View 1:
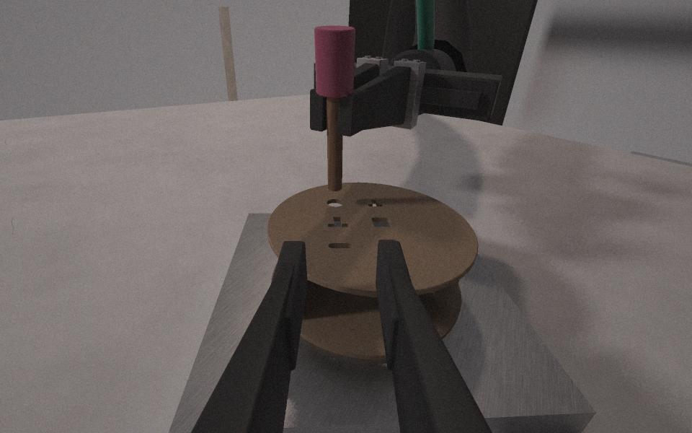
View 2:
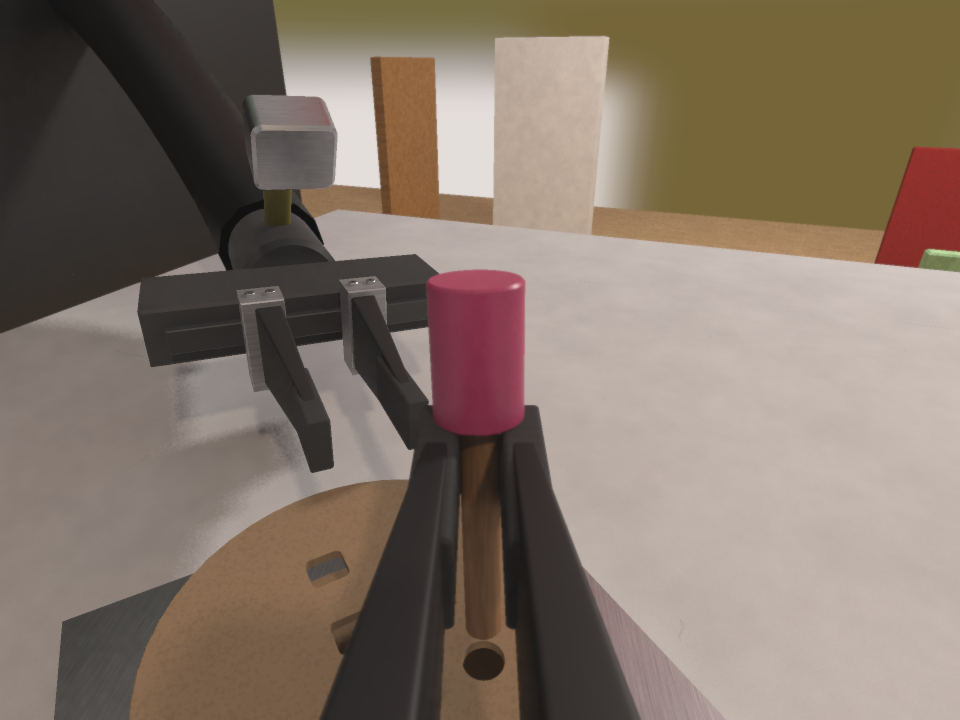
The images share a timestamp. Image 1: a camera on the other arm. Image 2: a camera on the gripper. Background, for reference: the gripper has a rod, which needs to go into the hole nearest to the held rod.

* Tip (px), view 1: (335, 187)
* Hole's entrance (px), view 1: (335, 202)
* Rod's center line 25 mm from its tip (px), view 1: (334, 146)
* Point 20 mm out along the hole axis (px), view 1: (336, 170)
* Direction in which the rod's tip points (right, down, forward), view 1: [-0.01, 0.81, 0.59]
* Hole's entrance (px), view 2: (483, 660)
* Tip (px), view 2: (483, 625)
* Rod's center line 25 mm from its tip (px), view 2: (481, 534)
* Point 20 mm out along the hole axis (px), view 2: (483, 601)
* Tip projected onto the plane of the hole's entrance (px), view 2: (483, 654)
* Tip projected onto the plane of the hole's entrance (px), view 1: (334, 203)
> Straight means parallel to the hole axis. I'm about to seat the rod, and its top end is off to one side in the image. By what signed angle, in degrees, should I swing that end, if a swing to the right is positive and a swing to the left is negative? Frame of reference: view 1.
2.2°
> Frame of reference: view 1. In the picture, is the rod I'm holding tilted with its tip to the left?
No
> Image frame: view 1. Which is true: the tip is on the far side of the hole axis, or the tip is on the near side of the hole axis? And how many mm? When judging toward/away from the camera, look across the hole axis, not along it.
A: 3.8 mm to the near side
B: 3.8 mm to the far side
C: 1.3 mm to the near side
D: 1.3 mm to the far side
C
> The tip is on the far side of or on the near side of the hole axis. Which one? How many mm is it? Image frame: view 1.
1.3 mm to the near side
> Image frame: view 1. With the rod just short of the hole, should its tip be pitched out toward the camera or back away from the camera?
Out toward the camera
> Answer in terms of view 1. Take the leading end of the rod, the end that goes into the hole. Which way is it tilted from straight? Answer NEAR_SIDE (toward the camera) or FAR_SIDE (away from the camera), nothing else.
FAR_SIDE
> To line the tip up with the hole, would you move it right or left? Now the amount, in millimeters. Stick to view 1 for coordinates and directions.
0.5 mm right
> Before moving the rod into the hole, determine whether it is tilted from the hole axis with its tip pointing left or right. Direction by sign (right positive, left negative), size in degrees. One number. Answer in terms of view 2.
1.2
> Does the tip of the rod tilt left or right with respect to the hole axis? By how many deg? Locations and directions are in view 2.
1.2° right
